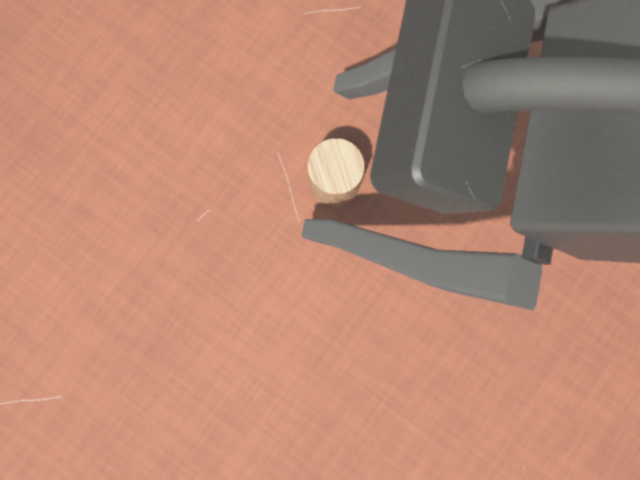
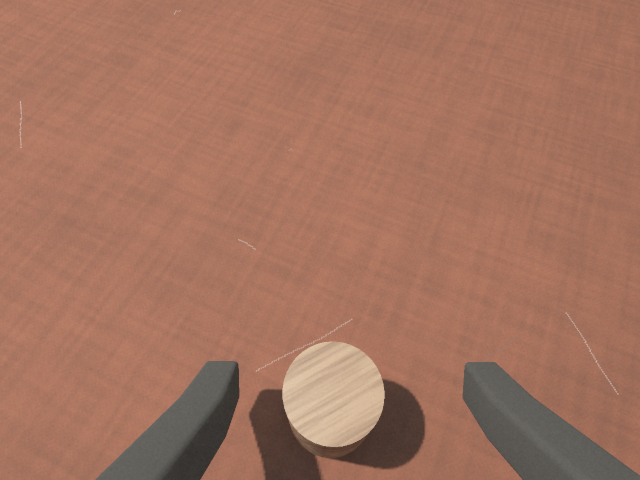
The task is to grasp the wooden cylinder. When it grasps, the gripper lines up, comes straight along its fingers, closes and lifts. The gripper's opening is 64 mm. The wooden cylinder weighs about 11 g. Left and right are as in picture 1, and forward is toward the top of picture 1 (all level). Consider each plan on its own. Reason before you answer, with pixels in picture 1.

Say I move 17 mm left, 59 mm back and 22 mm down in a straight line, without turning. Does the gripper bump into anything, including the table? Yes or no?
Path of the gripper's tip: (328, 158) to (294, 281)
Height above the table: 23 mm to 1 mm
After 26 mm, a finger hits the wooden cylinder at (342, 142).
Answer: Yes

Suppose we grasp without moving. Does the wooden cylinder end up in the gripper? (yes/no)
Open fingertips: (314, 221) and (341, 96)
Their height above the table: 23 mm
Way in: clear.
The fingers overlap it by 18 mm from their tips.
Width at the pads: 26 mm
Once gripped, the pads press on it head-on.
Weight: about 11 g
Center of mass: (335, 173)
The pads can hold that.
Answer: yes

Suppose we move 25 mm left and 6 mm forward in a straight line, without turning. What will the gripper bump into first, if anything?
Path of the gripper's tip: (328, 158) to (277, 146)
Height above the table: 23 mm to 23 mm
Nothing is in the way.
Answer: Nothing

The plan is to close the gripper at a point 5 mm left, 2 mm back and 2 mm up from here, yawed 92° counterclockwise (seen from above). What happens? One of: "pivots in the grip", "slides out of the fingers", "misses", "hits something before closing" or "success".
Open fingertips: (253, 150) and (383, 173)
Their height above the table: 24 mm
Way in: clear.
The fingers overlap it by 13 mm from their tips.
Width at the pads: 26 mm
Once gripped, the pads press on it head-on.
Weight: about 11 g
Center of mass: (335, 173)
The pads can hold that.
Answer: success

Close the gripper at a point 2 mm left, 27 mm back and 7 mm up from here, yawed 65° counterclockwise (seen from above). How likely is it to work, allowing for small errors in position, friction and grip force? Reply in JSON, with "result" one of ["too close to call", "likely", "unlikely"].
Open fingertips: (271, 169) and (378, 251)
Their height above the table: 29 mm
Way in: clear.
The fingers overlap it by 10 mm from their tips.
They meet a corner or a slope.
That's too steep for friction to hold.
Answer: {"result": "unlikely"}

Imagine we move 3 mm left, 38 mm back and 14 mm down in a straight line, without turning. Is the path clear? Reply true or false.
Path of the gripper's tip: (328, 158) to (322, 238)
Height above the table: 23 mm to 9 mm
After 27 mm, a finger hits the wooden cylinder at (340, 151).
Answer: false

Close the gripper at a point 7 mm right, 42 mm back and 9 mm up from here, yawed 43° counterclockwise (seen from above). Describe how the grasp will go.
Open fingertips: (307, 183) and (379, 299)
Their height above the table: 32 mm
Way in: a finger hits the wooden cylinder at (321, 171).
Answer: A finger hits the wooden cylinder on the way in.

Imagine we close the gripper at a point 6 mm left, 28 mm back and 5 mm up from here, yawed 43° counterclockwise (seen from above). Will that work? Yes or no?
Open fingertips: (281, 156) and (351, 270)
Their height above the table: 28 mm
Way in: clear.
The fingers overlap it by 12 mm from their tips.
They meet a corner or a slope.
That's too steep for friction to hold.
Answer: No
